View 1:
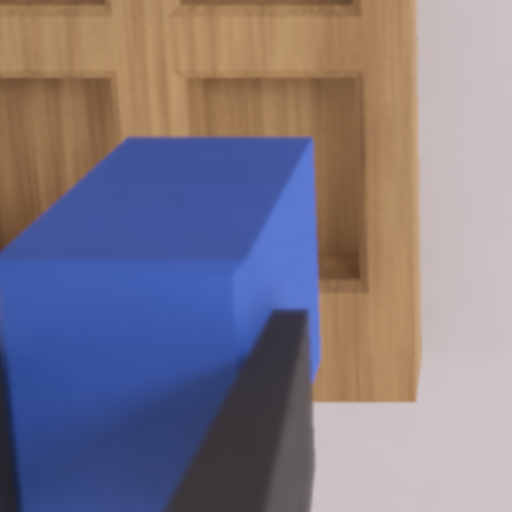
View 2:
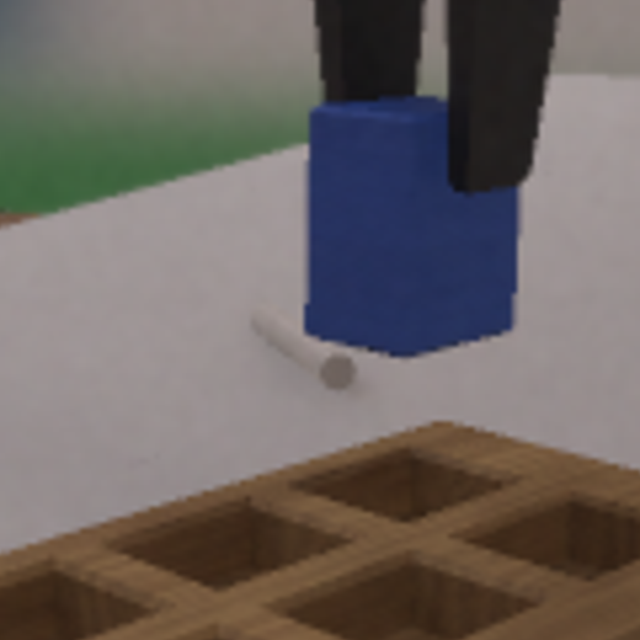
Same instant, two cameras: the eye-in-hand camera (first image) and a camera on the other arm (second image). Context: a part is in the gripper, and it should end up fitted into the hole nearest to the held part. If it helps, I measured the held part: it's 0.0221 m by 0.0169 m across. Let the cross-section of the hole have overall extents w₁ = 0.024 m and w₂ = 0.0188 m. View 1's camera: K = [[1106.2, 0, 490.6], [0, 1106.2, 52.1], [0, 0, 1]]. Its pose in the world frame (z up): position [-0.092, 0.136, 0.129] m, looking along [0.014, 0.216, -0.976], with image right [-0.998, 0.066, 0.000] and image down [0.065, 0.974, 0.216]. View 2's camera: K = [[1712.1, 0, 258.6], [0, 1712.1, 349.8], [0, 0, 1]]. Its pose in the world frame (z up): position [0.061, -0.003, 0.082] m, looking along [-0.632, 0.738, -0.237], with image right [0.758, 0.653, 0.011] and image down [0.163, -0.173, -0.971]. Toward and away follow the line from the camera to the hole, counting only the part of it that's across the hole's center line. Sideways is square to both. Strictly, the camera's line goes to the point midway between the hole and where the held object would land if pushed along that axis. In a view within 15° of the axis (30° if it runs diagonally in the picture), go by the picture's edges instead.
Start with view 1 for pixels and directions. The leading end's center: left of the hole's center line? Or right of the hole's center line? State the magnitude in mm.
0.6 mm left
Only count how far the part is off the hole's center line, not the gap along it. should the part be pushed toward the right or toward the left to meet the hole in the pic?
toward the right
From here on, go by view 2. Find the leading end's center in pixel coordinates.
(410, 335)
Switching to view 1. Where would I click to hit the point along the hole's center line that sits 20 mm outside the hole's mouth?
(231, 254)
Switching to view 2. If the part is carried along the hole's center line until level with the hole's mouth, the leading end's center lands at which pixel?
(405, 483)
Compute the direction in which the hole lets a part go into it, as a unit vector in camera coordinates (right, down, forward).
[-0.01, 0.97, 0.24]
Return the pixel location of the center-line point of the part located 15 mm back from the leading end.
(414, 221)
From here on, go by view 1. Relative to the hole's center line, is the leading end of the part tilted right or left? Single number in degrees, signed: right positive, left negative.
0
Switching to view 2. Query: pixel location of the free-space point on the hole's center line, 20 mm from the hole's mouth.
(413, 335)
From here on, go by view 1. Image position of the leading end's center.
(228, 247)
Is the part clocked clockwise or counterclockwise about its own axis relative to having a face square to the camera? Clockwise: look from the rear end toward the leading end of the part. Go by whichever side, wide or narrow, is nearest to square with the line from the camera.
Counterclockwise
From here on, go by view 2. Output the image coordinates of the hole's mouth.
(408, 481)
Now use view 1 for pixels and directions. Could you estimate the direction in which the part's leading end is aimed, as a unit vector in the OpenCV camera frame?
[0.00, -0.22, 0.98]
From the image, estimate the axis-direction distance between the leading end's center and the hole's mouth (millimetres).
20.1
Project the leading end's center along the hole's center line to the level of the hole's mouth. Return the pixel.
(270, 177)
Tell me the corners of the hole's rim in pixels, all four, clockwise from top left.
(182, 80), (353, 80), (358, 284), (194, 284)
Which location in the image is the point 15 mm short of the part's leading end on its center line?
(185, 319)
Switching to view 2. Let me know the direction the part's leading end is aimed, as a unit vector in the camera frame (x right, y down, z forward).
[-0.01, 0.97, 0.24]
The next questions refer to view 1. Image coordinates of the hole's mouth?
(272, 184)
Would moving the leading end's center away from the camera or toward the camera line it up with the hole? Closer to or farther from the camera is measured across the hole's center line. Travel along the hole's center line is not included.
Away
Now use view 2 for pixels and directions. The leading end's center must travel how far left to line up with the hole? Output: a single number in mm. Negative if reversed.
-0.4
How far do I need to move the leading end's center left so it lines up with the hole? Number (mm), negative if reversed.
-0.4
